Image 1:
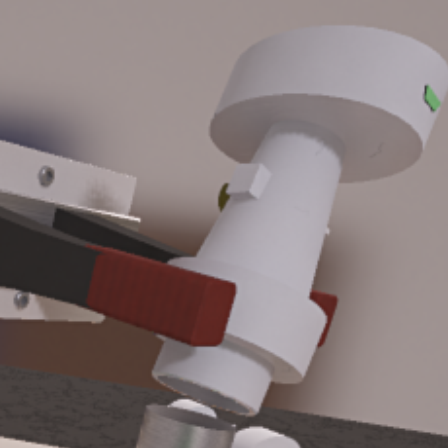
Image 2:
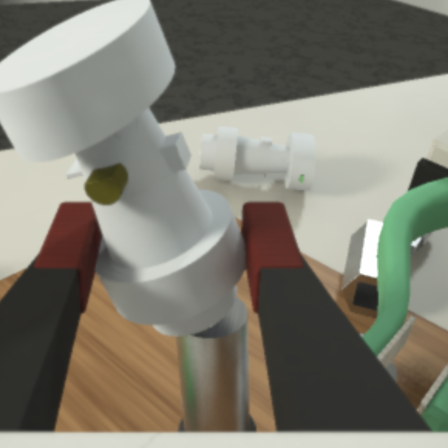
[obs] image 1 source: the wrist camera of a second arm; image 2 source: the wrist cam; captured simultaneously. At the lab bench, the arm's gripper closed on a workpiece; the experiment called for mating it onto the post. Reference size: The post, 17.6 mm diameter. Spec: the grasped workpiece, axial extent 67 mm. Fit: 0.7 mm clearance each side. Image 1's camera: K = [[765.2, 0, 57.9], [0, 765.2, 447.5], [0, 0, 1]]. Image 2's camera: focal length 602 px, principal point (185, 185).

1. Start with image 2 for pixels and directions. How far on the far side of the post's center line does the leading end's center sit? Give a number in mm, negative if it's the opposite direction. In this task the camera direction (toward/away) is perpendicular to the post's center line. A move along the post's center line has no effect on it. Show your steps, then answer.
Image 2: leading end at (193, 302), post at (210, 313)
Image 1: leading end at (203, 394), post at (191, 417)
Let g be the gap along the axis, d the offset away from image 2's camera, and s the offset to the right in image 2
s ≈ -3.9 mm
In image 2 it looks 2.6 mm out along the axis: 0.77 g + 0.64 d + 0.01 s = 2.6
In image 1 it looks 4.8 mm out along the axis: 0.99 g - 0.08 d - 0.13 s = 4.8
Solving: g = 4.3 mm, d = -1.0 mm
So: -1.0

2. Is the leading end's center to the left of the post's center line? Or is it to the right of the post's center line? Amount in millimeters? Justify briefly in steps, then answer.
Leading end at (193, 302), post at (210, 313)
Gap along the axis ≈ 4.2 mm
Pushed straight on, it lands at (194, 316)
Its miss has a component of 16.3 px to the left
Scale that way ≈ 4.19 px/mm
Offset = 16.3 / 4.19 = 3.9 mm
So: 3.9 mm left

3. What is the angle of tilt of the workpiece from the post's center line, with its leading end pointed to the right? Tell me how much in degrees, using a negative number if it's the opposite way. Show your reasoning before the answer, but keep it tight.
Leading end at (193, 302)
50 mm back along its center line: (106, 116)
If it were straight, that would be at (178, 100)
The difference has a component of 73.6 px to the left
At about 5.08 px/mm, that's 73.6 / 5.08 = 14.5 mm
Its tail end leans asin(14.5 / 50) = 17° that way, so its leading end points to the right
So: 17

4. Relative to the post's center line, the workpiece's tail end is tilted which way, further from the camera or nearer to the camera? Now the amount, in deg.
1° nearer
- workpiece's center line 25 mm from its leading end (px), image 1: (251, 276)
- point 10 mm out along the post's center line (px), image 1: (204, 366)
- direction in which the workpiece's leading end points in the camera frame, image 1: [-0.38, 0.92, -0.01]
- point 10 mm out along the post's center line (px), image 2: (208, 279)
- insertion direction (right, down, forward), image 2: [0.06, 0.88, 0.46]
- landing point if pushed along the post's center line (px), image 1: (197, 415)
